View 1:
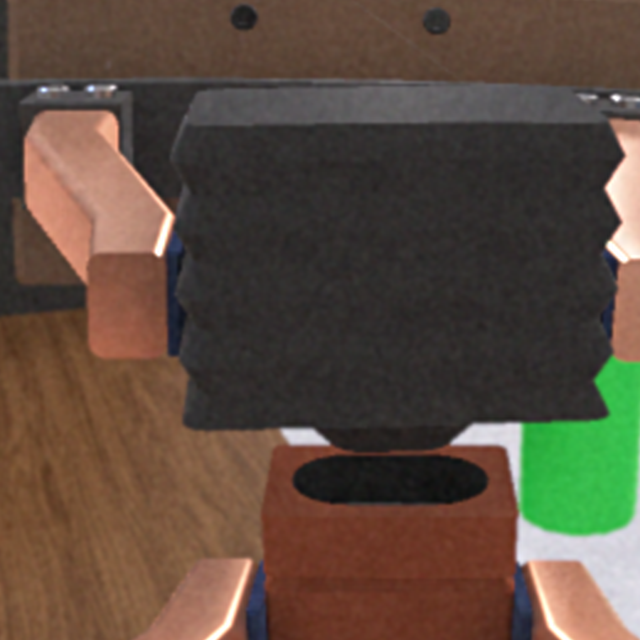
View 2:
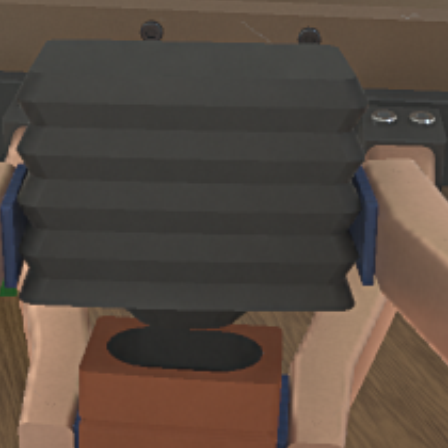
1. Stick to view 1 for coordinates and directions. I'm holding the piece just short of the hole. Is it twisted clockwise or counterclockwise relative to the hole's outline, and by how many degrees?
Counterclockwise, 5 degrees.
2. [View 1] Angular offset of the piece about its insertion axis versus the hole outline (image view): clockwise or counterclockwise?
counterclockwise
